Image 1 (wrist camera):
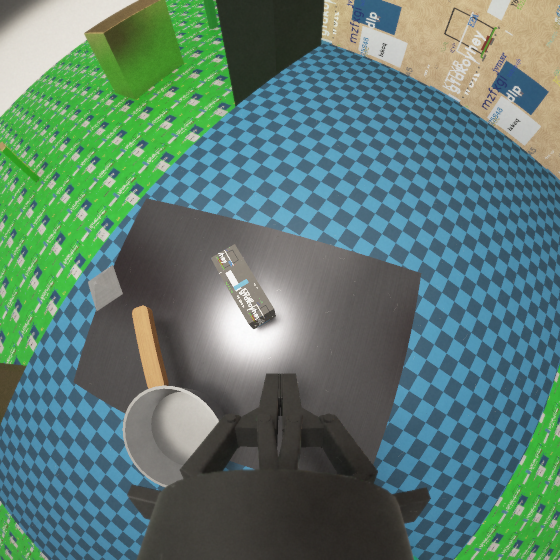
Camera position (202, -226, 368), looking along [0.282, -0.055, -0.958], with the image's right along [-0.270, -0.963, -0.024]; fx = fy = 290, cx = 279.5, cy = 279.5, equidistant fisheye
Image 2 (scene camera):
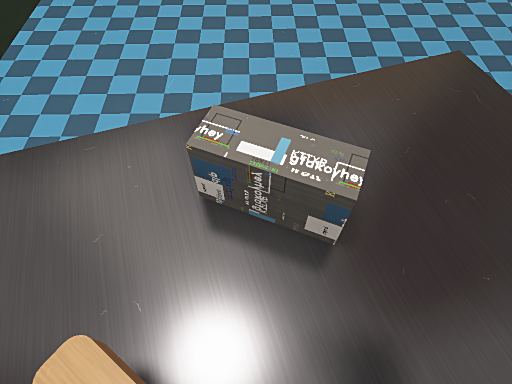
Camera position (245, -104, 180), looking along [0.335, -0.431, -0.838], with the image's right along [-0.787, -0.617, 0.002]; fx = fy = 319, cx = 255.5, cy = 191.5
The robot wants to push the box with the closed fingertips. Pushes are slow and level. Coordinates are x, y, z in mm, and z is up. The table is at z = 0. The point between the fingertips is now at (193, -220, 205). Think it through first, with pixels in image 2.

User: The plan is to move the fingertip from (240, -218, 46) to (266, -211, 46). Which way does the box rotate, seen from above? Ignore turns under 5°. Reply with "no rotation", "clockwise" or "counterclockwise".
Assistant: Center of mass: (275, 175)
Path: (403, 193) to (351, 177)
The line of the push goes through the center of mass.
That leaves almost no lever to turn it.
Answer: no rotation
